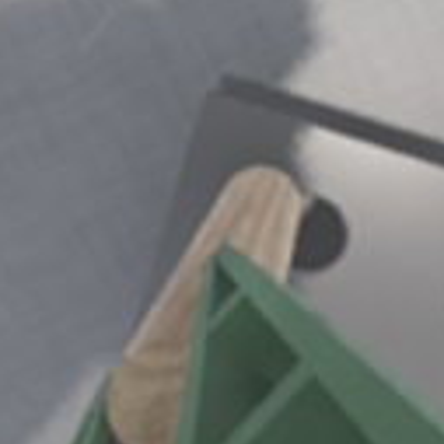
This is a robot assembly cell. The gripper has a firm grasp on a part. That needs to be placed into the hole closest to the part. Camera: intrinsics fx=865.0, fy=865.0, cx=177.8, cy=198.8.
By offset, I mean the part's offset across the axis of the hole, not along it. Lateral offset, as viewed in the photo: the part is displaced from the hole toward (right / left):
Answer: Left

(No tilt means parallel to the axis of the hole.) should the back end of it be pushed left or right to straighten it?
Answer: right

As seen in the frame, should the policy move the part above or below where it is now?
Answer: Below
